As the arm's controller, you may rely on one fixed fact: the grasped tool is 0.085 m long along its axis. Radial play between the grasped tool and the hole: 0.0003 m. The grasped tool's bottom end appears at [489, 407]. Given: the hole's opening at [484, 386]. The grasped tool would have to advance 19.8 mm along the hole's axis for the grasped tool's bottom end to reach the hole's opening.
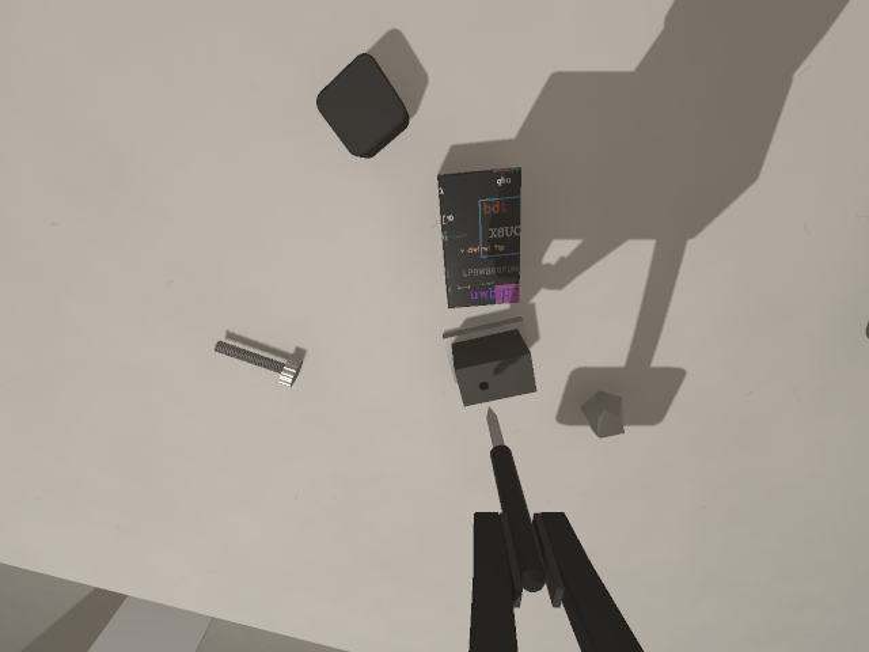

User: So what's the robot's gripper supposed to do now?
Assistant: It's lined up and straight, so push it straight in.

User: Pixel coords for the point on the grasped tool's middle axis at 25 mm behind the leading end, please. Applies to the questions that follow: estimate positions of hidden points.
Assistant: [497, 441]

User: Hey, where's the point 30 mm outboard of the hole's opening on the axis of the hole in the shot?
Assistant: [492, 420]

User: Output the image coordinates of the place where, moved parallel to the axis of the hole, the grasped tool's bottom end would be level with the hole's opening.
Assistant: [484, 385]

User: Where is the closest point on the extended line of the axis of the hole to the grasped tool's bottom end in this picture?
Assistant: [489, 407]

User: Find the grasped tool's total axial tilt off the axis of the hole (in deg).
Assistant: 0.3
